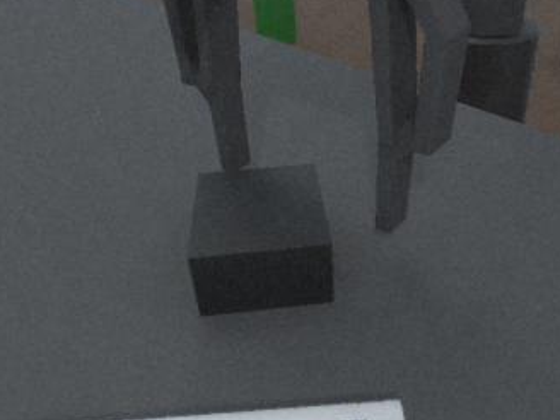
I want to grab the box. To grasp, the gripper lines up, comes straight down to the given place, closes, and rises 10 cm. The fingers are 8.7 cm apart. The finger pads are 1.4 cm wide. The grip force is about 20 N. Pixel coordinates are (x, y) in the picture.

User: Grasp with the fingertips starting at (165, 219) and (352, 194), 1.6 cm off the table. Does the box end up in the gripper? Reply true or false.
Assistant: true
